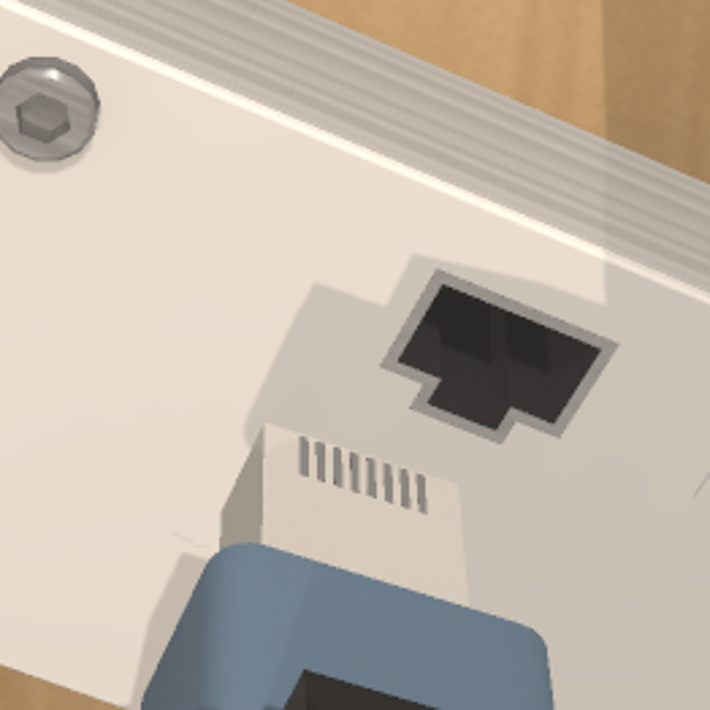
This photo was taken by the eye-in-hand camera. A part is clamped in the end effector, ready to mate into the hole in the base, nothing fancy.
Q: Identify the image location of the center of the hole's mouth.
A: [499, 355]

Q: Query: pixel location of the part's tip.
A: [339, 495]

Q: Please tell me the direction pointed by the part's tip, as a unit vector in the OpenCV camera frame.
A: [-0.05, -0.52, 0.85]

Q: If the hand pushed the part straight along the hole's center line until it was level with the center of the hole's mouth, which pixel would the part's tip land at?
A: [346, 247]

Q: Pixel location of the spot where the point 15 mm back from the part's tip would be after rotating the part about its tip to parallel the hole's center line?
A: [334, 674]

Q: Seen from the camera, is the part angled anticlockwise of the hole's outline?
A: Yes

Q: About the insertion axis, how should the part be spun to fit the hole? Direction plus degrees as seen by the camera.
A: CW 3°

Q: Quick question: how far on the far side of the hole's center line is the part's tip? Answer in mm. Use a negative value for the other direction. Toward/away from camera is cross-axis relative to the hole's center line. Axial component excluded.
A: -8.7
